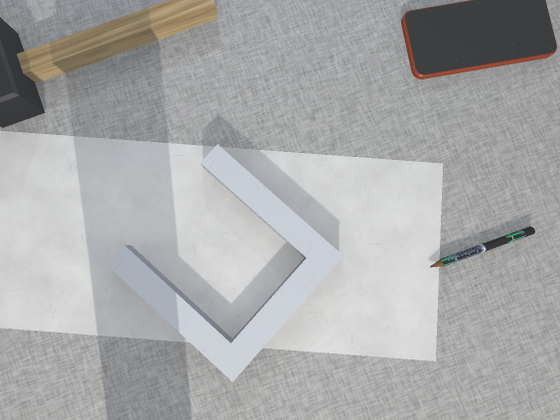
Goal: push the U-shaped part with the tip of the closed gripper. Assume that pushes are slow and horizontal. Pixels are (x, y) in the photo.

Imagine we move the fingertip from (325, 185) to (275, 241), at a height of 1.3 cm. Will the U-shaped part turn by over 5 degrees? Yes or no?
No
